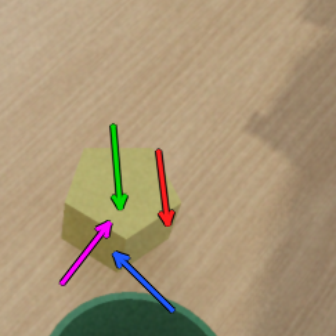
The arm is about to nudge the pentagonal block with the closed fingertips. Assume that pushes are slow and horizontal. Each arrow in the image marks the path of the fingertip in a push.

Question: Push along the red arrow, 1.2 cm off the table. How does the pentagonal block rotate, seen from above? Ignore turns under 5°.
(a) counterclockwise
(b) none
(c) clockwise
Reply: c
